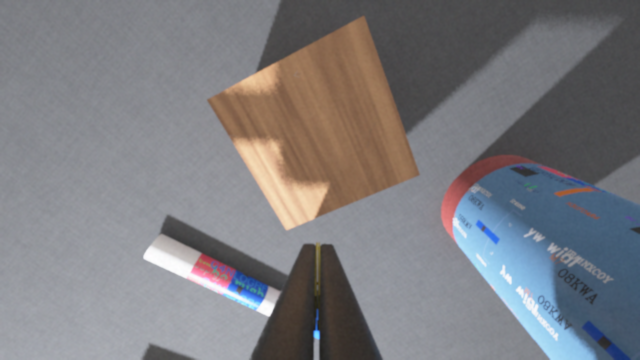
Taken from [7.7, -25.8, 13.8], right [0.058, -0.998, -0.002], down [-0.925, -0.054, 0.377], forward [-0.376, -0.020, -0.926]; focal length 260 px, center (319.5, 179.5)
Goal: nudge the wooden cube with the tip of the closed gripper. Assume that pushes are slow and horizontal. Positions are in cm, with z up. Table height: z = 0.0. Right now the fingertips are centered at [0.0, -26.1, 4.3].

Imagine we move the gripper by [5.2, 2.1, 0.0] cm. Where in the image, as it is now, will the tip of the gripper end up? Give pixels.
[269, 143]

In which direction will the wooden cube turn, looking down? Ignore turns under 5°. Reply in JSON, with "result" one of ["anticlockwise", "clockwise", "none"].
{"result": "clockwise"}

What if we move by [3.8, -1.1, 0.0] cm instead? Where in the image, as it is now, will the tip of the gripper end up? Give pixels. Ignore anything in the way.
[351, 182]

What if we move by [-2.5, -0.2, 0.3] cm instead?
[318, 306]

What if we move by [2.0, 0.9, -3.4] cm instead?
[303, 186]

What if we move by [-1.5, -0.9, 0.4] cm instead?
[335, 291]

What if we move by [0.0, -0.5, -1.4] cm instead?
[327, 240]

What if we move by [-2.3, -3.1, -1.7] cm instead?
[372, 275]
